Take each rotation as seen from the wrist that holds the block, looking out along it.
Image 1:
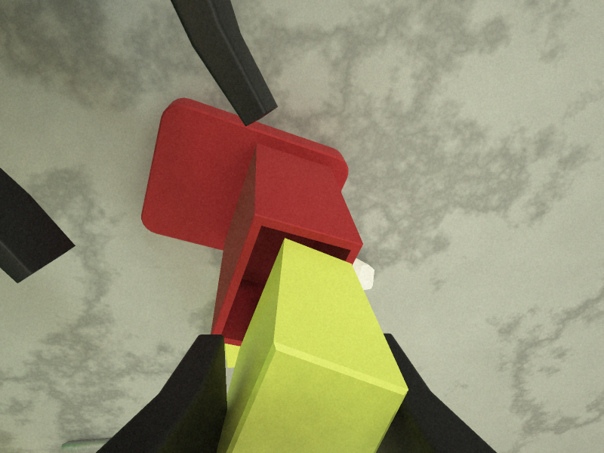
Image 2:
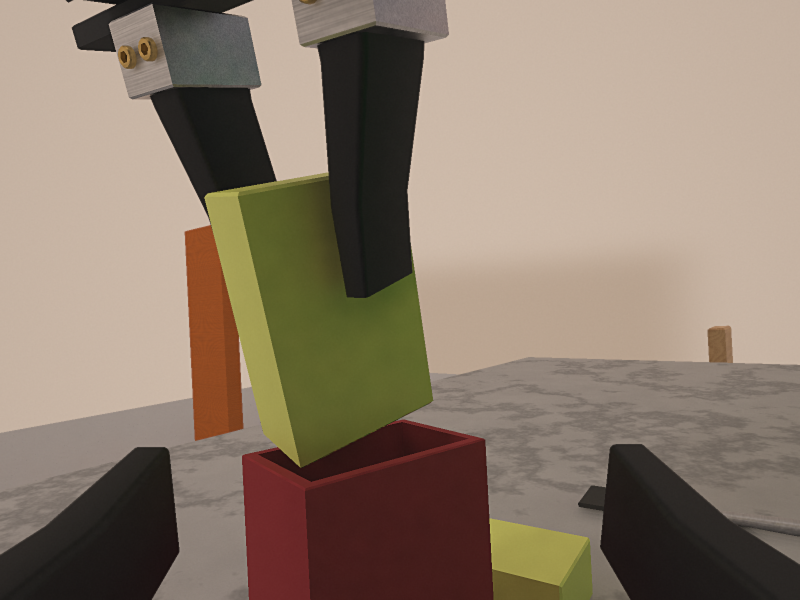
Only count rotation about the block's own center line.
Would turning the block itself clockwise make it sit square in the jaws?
no

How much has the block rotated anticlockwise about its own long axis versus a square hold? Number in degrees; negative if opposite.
-22
